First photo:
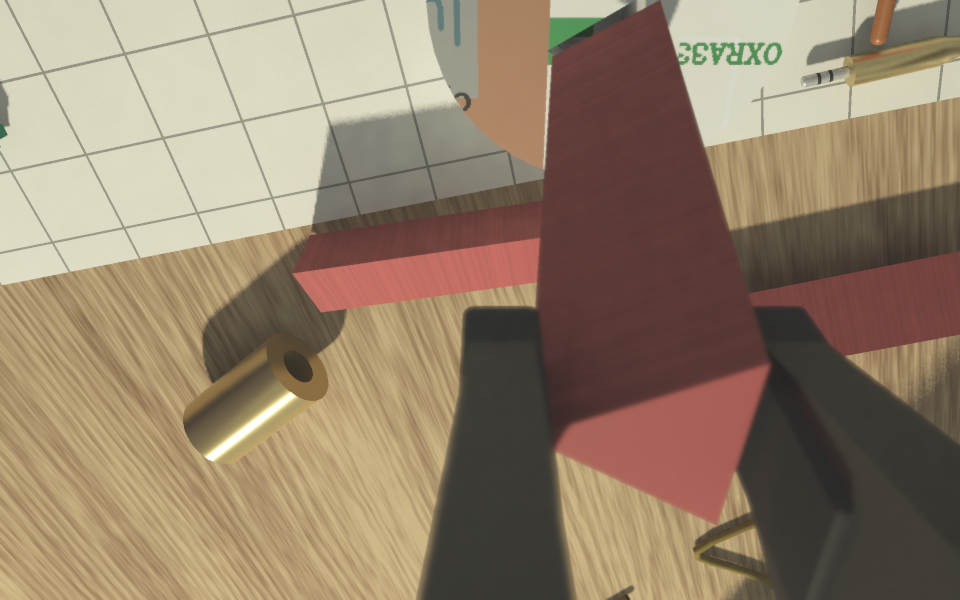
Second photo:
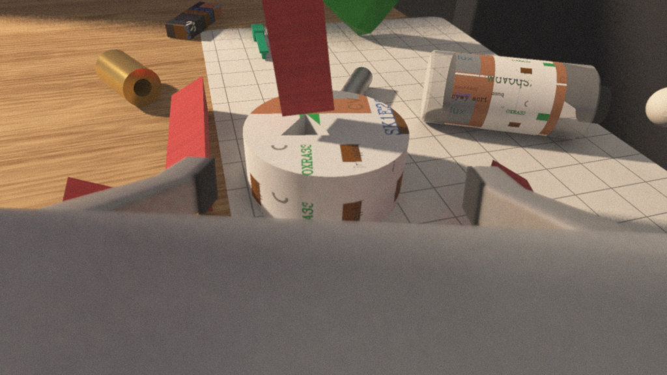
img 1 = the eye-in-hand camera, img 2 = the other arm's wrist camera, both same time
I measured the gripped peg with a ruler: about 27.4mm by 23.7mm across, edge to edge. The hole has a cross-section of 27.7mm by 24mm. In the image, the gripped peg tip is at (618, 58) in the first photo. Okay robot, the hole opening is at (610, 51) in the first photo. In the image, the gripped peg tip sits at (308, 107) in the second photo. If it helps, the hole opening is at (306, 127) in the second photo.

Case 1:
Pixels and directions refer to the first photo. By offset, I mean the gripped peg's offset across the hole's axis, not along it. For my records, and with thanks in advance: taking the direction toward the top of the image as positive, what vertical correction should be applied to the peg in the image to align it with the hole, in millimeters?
-1.1 mm

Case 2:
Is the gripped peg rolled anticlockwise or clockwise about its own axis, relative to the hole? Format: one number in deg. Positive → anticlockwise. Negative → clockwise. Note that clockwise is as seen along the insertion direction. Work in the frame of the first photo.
0

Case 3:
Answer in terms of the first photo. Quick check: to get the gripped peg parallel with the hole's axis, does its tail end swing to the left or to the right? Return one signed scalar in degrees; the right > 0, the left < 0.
5

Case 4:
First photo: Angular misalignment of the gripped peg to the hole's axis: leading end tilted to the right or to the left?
Right

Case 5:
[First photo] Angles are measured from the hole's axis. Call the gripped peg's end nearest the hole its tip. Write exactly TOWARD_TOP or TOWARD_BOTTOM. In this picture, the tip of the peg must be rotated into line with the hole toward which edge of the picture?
TOWARD_BOTTOM

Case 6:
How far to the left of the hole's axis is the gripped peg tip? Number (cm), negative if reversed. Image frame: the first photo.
-0.01
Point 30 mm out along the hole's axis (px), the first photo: (630, 82)
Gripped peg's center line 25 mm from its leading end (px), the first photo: (623, 101)
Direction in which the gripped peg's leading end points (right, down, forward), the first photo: [0.09, -0.62, 0.78]
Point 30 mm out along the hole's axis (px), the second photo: (306, 76)
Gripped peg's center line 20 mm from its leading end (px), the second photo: (302, 71)
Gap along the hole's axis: 1.24 cm
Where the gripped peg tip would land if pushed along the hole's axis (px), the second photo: (308, 127)
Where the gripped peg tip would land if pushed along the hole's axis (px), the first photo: (610, 46)
